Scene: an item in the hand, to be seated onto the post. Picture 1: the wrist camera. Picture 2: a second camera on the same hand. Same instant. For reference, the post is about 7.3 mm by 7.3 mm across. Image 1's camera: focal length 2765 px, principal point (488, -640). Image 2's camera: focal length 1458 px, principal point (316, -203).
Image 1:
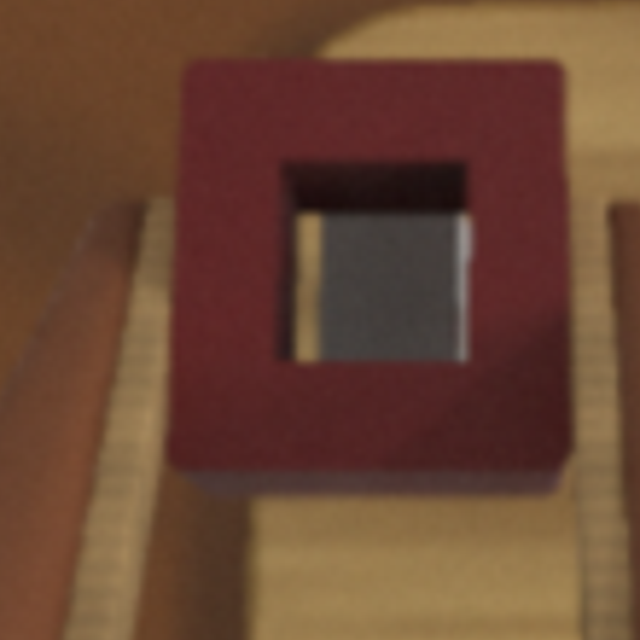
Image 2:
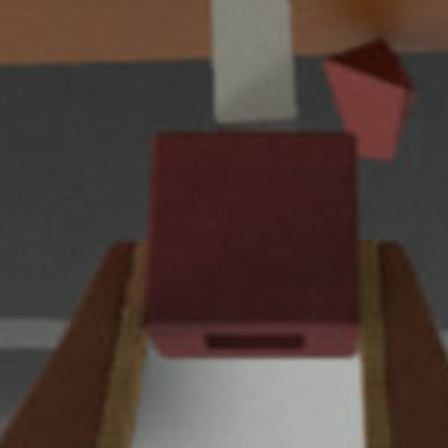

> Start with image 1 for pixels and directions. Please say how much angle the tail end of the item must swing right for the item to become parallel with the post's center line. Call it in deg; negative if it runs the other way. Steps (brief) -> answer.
Leading end at (383, 304)
10 mm back along its center line: (376, 276)
If it were straight, that would be at (361, 278)
The difference has a component of 14.1 px right
At about 21.2 px/mm, that's 14.1 / 21.2 = 0.7 mm
Its tail end leans asin(0.7 / 10) = 4° that way, so its leading end points left
So: -4

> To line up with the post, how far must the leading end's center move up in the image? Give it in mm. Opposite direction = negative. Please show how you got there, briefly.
Leading end at (383, 304), post at (389, 287)
Gap along the axis ≈ 2.9 mm
Pushed straight on, it lands at (389, 311)
Its miss has a component of 23.7 px down in the image
Scale that way ≈ 20.47 px/mm
Offset = 23.7 / 20.47 = 1.2 mm
So: 1.2

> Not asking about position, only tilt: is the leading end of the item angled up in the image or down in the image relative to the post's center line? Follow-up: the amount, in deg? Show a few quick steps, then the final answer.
Leading end at (383, 304)
10 mm back along its center line: (376, 276)
If it were straight, that would be at (361, 278)
The difference has a component of 1.5 px up in the image
At about 22.27 px/mm, that's 1.5 / 22.27 = 0.1 mm
Its tail end leans asin(0.1 / 10) = 1° that way, so its leading end points down in the image
So: 1 degree down

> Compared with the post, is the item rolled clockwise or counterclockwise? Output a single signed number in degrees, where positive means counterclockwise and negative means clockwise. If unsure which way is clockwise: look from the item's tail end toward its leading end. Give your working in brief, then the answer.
Across its leading end, its midline runs from (205, 304) to (561, 304)
Matched to the post, that would run from (205, 306) to (561, 302)
So it's rolled about 0°
So: 0

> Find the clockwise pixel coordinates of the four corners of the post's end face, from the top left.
(319, 215), (460, 212), (461, 362), (317, 364)

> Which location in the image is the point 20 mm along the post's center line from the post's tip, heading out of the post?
(345, 230)

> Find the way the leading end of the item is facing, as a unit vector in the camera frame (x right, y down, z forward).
[0.00, 0.44, 0.90]

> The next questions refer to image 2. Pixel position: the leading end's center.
(258, 159)

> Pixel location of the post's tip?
(257, 132)

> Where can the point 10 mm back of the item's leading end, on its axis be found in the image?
(256, 271)

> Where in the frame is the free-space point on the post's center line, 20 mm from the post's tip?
(268, 357)

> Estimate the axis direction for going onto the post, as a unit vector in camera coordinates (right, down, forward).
[-0.07, -0.87, 0.50]

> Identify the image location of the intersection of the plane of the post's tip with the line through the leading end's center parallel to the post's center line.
(257, 128)
